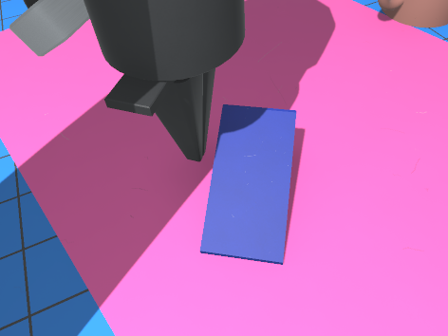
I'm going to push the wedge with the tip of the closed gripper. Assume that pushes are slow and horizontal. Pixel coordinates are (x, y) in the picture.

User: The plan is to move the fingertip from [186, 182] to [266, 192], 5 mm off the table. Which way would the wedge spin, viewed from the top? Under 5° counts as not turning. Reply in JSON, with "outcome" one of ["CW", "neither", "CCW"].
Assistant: {"outcome": "CCW"}
